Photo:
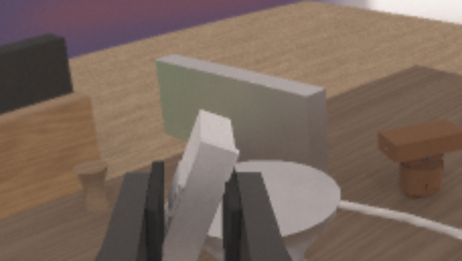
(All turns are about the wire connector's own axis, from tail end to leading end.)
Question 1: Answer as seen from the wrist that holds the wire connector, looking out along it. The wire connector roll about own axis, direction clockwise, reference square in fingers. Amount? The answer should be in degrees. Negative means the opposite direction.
19

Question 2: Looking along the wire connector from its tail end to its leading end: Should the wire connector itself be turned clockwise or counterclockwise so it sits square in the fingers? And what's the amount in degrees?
Counterclockwise, 19°

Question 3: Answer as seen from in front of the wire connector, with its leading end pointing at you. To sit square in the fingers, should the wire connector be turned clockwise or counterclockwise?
Clockwise
